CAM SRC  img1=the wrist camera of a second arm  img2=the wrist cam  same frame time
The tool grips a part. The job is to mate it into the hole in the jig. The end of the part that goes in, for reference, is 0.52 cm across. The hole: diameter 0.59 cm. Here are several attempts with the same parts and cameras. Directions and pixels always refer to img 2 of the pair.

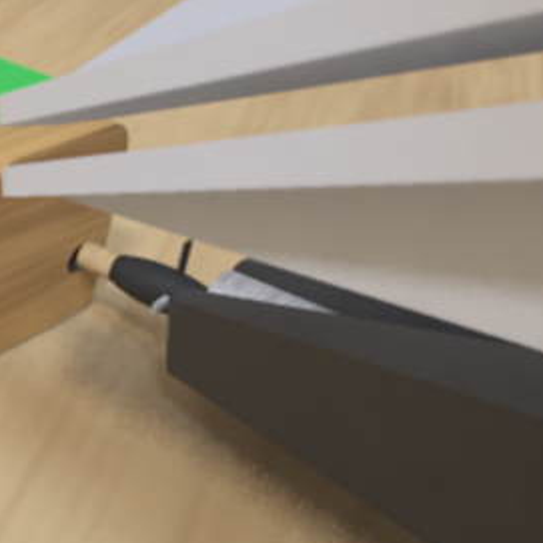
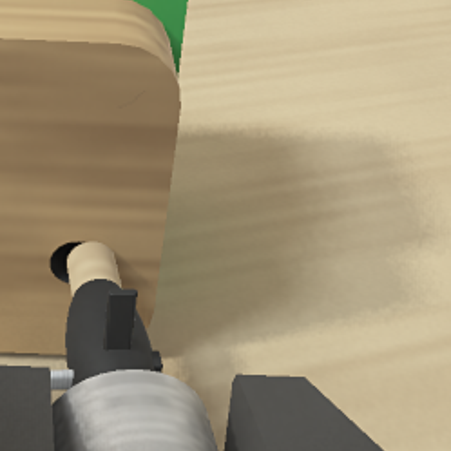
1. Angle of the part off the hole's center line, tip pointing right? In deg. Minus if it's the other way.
-5
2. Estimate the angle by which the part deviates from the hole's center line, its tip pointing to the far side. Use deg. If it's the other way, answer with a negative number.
0

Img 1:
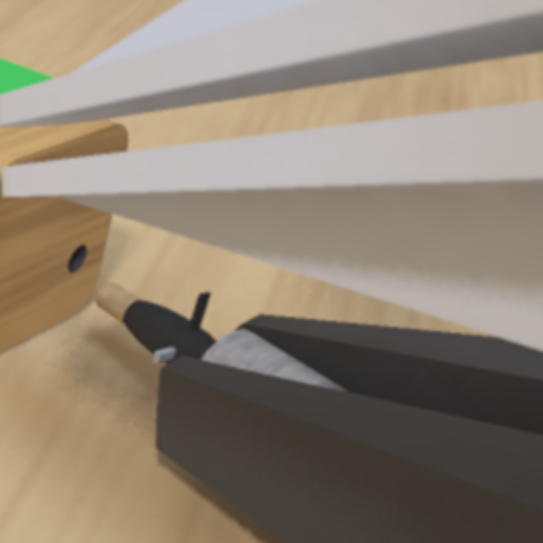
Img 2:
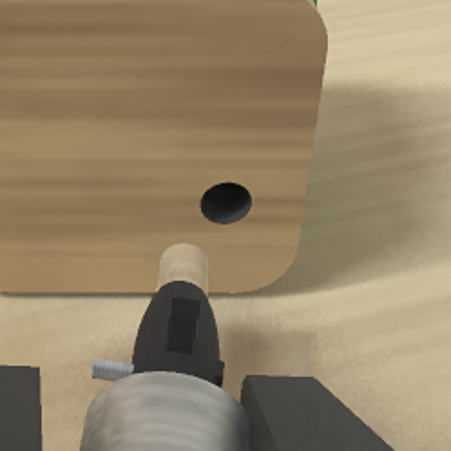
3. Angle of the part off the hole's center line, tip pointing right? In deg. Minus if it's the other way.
10

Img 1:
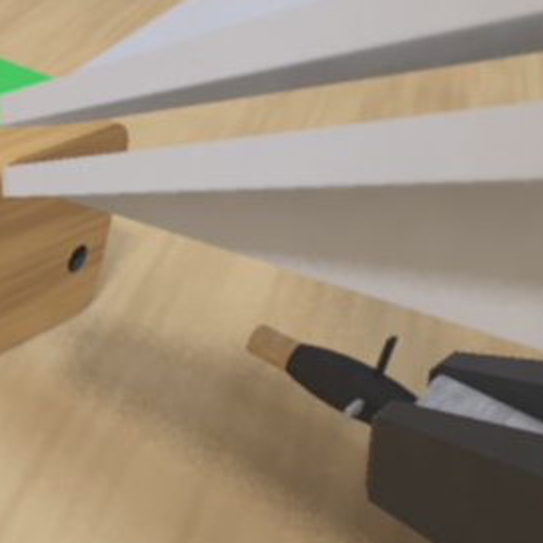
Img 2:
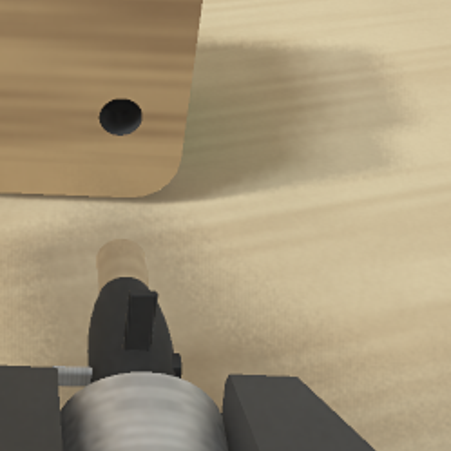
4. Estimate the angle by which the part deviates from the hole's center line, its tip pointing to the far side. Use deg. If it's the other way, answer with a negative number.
-1

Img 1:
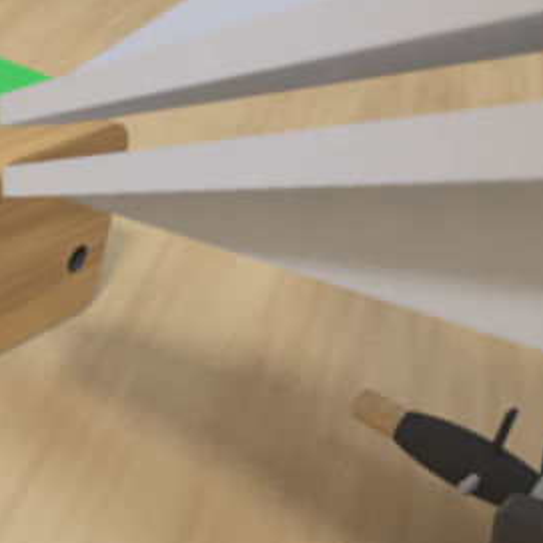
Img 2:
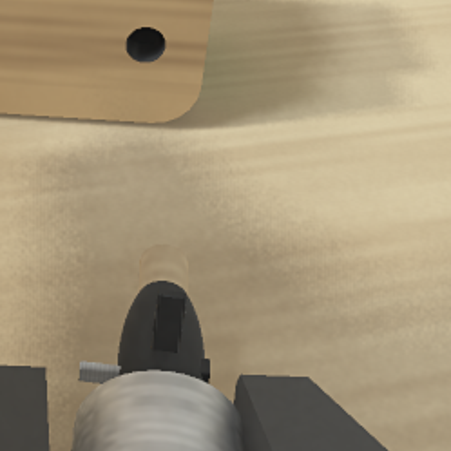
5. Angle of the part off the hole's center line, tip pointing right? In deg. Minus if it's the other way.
4
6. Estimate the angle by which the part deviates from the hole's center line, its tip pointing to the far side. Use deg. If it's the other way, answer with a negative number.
1
